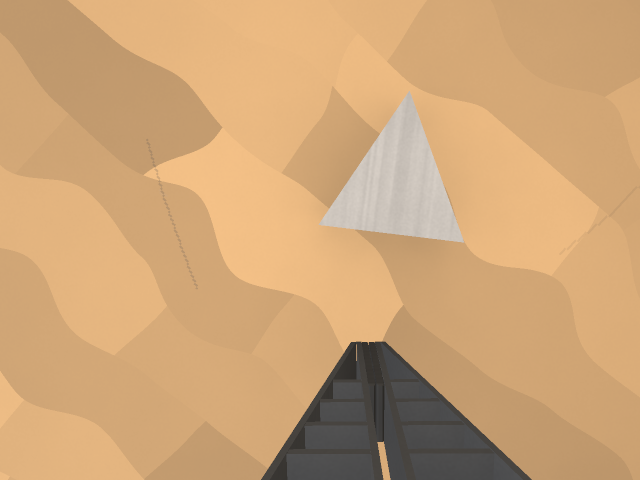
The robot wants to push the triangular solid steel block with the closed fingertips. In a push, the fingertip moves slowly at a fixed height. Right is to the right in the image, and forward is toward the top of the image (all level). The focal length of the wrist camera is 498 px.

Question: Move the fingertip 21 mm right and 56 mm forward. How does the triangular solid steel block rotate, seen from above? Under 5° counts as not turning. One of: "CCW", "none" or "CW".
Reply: CCW
